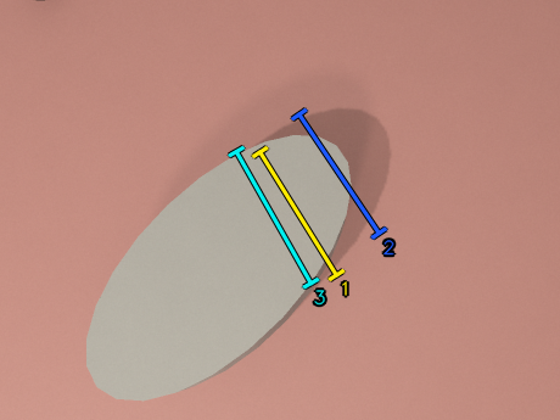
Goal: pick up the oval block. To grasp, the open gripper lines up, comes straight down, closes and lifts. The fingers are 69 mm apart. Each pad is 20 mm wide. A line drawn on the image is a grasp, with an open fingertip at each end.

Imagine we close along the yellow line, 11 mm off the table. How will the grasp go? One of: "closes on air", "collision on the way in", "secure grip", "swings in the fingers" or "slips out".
secure grip
